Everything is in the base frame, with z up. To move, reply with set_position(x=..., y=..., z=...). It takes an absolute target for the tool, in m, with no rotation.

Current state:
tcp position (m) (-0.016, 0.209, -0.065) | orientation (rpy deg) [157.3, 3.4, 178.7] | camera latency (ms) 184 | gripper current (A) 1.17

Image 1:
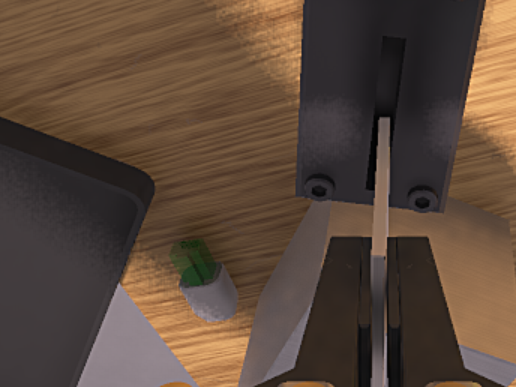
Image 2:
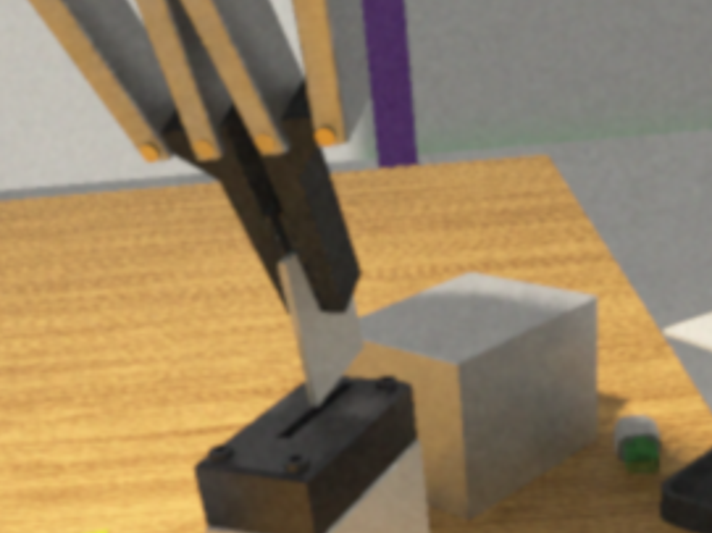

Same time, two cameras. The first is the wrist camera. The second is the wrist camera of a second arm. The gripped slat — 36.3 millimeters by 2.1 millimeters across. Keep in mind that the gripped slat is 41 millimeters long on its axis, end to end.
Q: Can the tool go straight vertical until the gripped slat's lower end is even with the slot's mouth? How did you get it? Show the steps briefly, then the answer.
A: Now at (-0.016, 0.209, -0.065)
Move by (0.000, 0.000, -0.003)
x: -0.016 + 0.000 = -0.016
y: 0.209 + 0.000 = 0.209
z: -0.065 - 0.003 = -0.068
Answer: set_position(x=-0.016, y=0.209, z=-0.068)
